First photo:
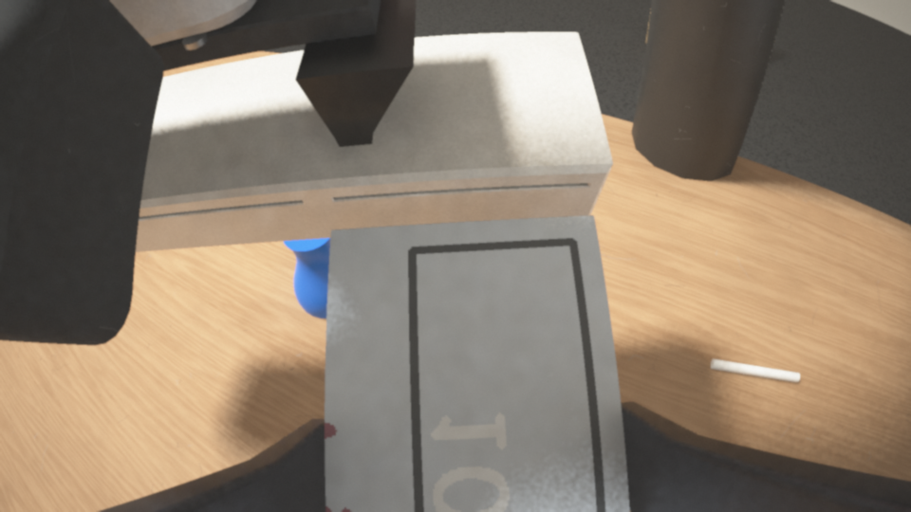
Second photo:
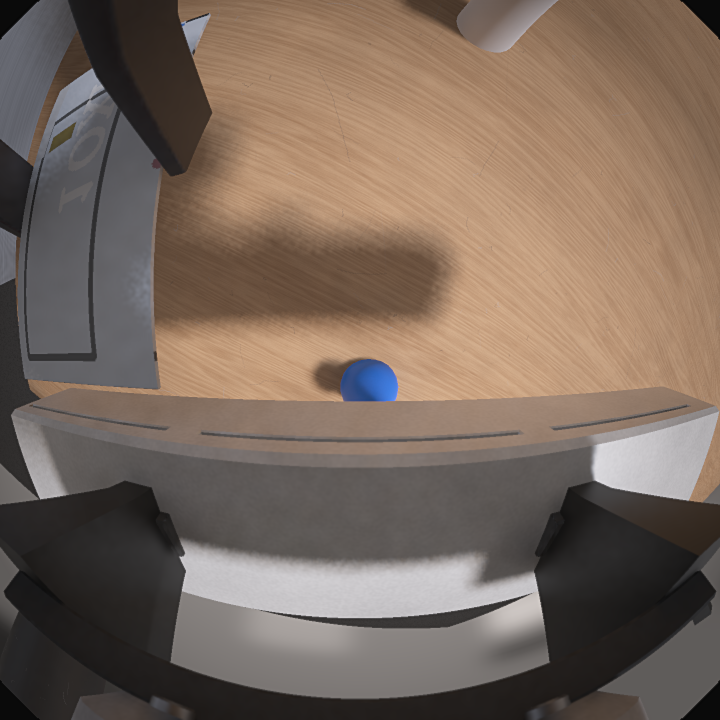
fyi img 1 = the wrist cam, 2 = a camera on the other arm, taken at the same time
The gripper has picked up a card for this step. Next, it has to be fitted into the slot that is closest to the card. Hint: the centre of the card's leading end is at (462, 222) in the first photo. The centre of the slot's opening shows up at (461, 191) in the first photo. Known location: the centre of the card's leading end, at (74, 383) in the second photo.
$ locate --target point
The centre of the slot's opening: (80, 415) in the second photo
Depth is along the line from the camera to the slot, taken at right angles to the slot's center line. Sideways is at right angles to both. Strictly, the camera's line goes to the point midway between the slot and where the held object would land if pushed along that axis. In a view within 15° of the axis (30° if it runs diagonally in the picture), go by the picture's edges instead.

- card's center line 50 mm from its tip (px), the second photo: (81, 159)
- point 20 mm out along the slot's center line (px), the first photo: (466, 281)
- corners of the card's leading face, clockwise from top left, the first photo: (337, 229), (587, 215), (586, 217), (338, 230)
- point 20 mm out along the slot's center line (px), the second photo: (66, 324)
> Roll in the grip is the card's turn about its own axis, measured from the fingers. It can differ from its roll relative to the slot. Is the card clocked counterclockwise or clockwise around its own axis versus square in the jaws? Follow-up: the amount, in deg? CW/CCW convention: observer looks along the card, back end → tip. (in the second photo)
0°
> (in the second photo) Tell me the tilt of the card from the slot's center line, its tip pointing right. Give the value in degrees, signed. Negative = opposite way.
0
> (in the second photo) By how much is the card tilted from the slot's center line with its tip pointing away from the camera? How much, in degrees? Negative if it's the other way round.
0
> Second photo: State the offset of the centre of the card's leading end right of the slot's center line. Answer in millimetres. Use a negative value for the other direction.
0
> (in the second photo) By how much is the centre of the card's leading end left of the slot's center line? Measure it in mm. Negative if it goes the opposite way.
0
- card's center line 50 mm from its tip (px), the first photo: (476, 481)
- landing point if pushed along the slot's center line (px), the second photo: (80, 415)
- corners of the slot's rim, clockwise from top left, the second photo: (30, 406), (34, 404), (165, 426), (161, 429)
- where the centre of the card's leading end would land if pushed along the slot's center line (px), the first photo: (460, 190)
